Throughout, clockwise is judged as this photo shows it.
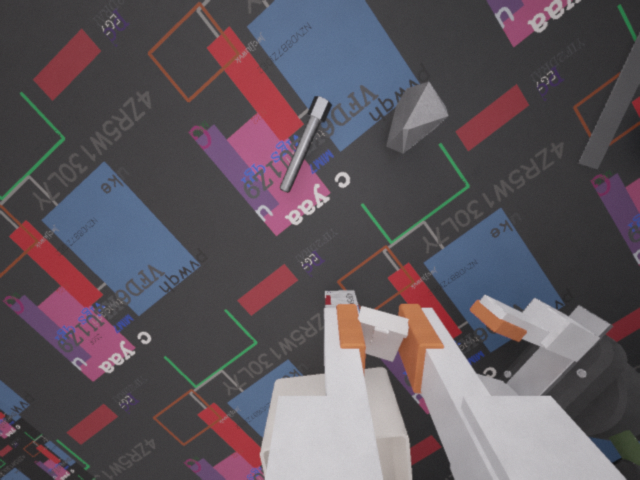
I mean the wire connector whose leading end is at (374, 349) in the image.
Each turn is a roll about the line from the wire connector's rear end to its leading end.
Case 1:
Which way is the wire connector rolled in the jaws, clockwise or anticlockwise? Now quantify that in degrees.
18° clockwise

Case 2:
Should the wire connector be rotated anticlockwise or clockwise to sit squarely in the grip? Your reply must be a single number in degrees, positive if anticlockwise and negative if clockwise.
18
